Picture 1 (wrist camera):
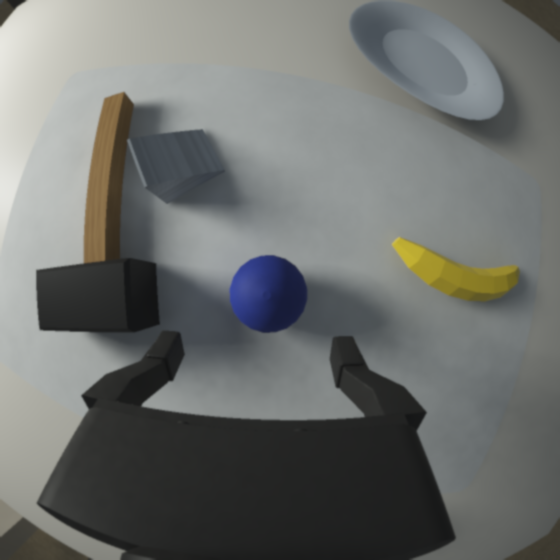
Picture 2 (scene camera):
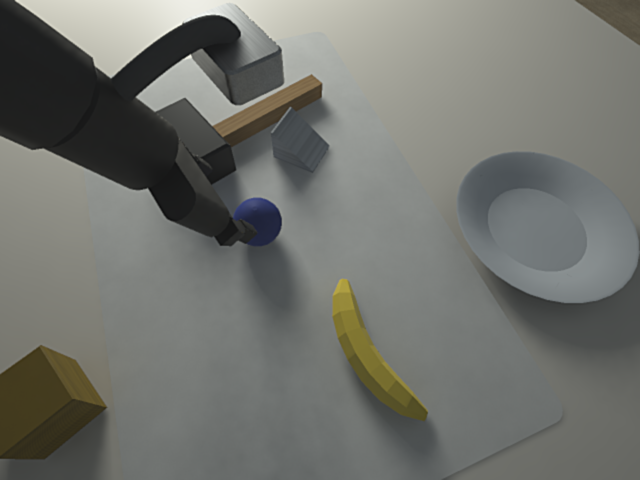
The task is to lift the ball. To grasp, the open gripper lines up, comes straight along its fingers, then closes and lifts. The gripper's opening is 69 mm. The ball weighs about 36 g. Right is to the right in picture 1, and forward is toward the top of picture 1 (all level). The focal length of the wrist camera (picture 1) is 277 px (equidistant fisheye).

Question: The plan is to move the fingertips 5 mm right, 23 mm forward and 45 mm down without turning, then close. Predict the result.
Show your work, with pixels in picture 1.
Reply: Open fingertips: [214, 293] and [326, 295]
Their height above the table: 28 mm
Way in: clear.
The fingers overlap it by 21 mm from their tips.
Width at the pads: 47 mm
Once gripped, the pads press on it about 10° from head-on.
Weight: about 36 g
Center of mass: [268, 294]
The pads can hold that.
Answer: It's held firmly, and lifts cleanly.

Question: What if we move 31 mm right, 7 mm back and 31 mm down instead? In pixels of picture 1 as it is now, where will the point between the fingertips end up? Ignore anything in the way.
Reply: [314, 347]

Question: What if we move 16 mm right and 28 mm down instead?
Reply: [288, 336]

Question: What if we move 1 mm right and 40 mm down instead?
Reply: [262, 333]

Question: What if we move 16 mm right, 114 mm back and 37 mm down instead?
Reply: [286, 486]

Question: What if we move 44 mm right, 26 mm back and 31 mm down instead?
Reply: [335, 377]

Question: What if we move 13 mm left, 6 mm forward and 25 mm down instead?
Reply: [236, 326]

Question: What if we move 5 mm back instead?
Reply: [255, 358]
